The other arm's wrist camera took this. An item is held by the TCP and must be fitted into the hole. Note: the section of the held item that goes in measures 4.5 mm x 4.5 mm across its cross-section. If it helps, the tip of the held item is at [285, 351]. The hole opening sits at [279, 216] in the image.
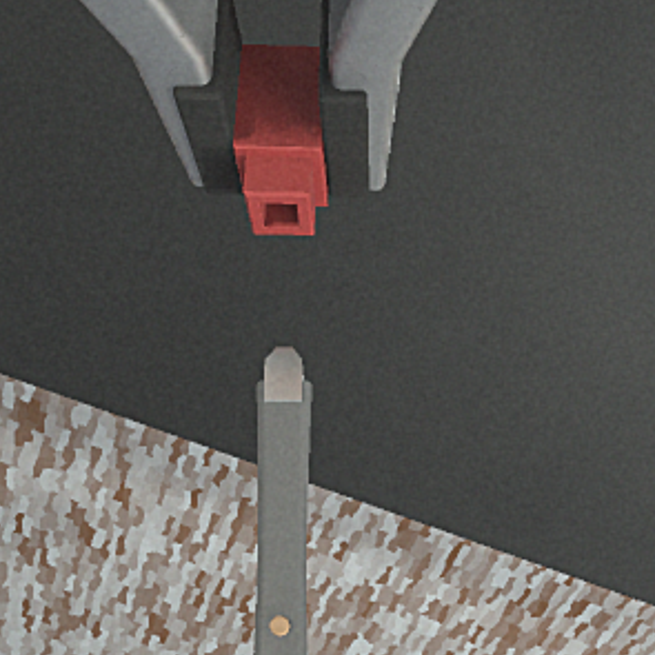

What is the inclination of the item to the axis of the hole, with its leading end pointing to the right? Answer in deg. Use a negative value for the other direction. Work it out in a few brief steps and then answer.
Leading end at [285, 351]
30 mm back along its center line: [281, 581]
If it were straight, that would be at [272, 581]
The difference has a component of 9.7 px to the right
At about 8.87 px/mm, that's 9.7 / 8.87 = 1.1 mm
Its rear end leans asin(1.1 / 30) = 2° that way, so its leading end points to the left
Final answer: -2
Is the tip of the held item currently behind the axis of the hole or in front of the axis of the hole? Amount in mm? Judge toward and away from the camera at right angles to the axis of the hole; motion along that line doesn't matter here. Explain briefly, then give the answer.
Leading end at [285, 351], hole at [279, 216]
Gap along the axis ≈ 19.2 mm
Pushed straight in, it lands at [292, 225]
Its miss has a component of 8.1 px away from the viewer
Scale that way ≈ 4.82 px/mm
Offset = 8.1 / 4.82 = 1.7 mm
Final answer: 1.7 mm behind
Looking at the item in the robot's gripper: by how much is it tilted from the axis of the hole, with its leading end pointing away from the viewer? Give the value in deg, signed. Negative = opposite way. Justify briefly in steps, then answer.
Leading end at [285, 351]
30 mm back along its center line: [281, 581]
If it were straight, that would be at [272, 581]
The difference has a component of 0.8 px toward the viewer
At about 2.11 px/mm, that's 0.8 / 2.11 = 0.4 mm
Its rear end leans asin(0.4 / 30) = 1° that way, so its leading end points away from the viewer
Final answer: +1
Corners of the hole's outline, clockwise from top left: [259, 203], [296, 204], [299, 228], [264, 227]
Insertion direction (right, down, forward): [0.00, -0.94, 0.35]
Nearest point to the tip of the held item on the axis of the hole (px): [271, 343]
